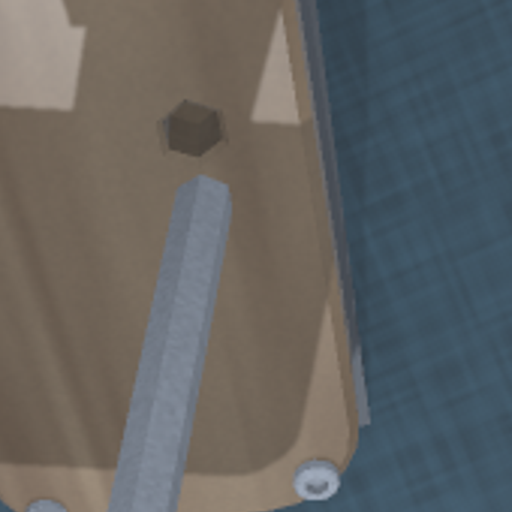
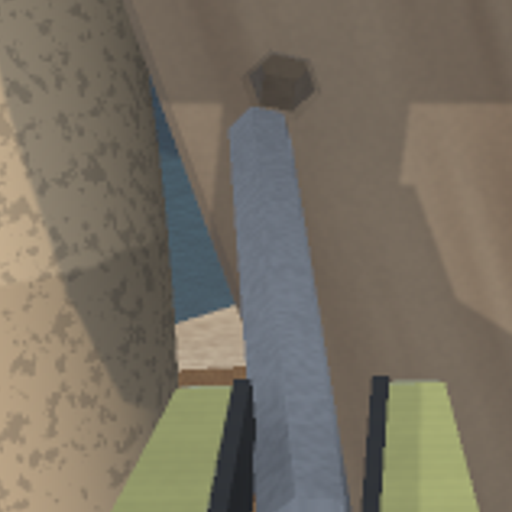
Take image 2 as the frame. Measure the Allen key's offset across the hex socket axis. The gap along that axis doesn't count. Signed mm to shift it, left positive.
-1.2 mm
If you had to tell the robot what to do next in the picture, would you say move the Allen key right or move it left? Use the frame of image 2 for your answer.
I'd say move it right.
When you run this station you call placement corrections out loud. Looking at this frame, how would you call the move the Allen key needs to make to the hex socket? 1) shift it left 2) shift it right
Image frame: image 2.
2
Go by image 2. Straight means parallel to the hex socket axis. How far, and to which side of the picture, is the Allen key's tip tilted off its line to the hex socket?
6° to the left
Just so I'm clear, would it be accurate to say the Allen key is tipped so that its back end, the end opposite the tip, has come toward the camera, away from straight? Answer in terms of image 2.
Yes
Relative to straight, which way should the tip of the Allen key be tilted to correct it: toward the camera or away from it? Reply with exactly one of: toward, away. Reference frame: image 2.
toward
